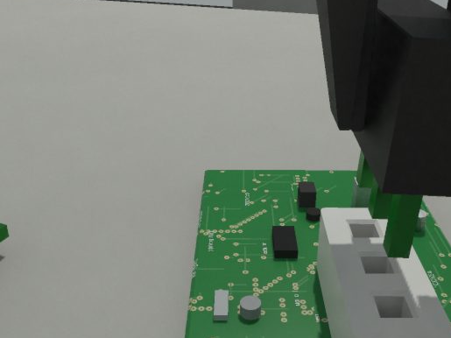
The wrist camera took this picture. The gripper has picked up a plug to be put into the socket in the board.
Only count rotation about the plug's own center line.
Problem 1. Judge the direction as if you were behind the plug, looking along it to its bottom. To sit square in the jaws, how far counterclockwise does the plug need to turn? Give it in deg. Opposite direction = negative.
0
